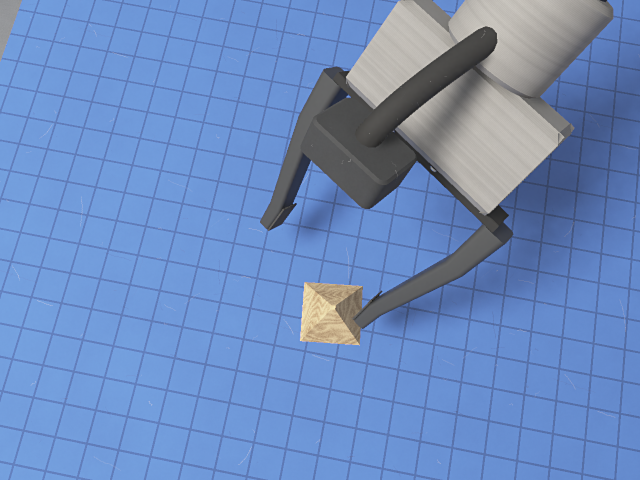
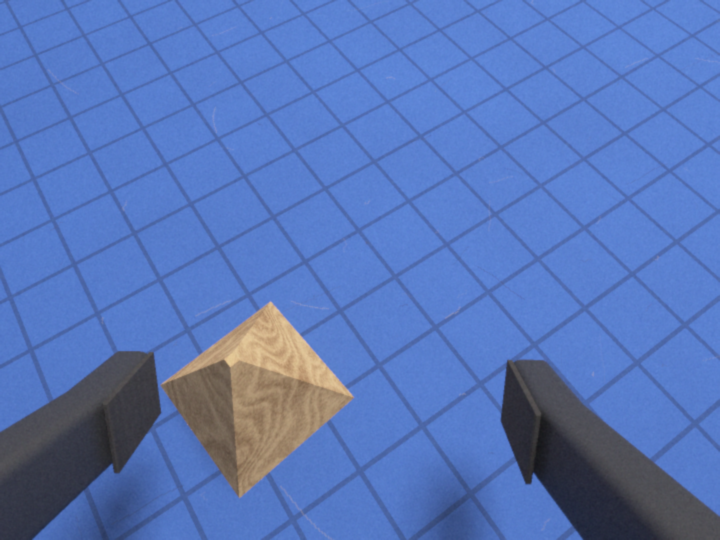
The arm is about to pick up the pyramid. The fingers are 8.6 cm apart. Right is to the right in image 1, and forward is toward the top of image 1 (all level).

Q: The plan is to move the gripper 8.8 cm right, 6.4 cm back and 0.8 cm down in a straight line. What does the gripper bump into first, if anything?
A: Nothing
